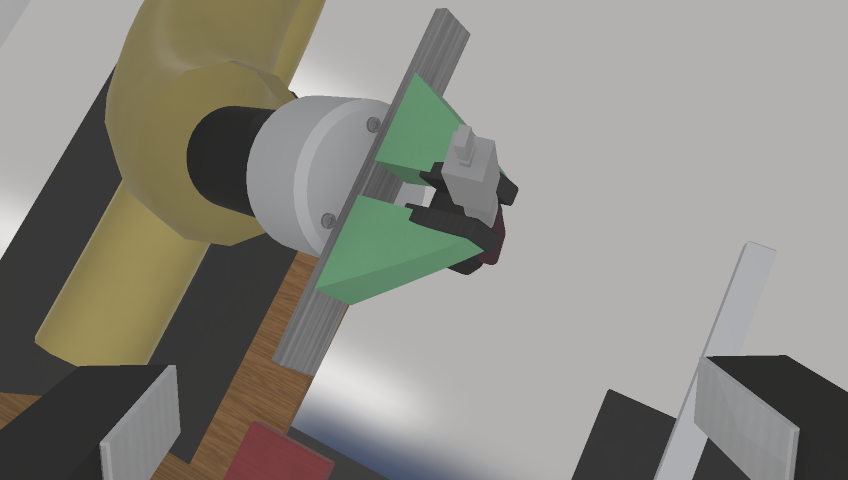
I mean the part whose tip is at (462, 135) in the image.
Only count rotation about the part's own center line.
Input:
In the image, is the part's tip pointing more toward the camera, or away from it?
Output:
Toward
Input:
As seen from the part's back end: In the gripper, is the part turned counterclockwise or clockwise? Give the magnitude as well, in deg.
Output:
Clockwise, 7 degrees
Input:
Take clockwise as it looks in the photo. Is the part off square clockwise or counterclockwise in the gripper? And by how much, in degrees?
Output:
Counterclockwise, 7 degrees
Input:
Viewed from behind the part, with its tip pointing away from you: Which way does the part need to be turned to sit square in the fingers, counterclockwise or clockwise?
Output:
Counterclockwise
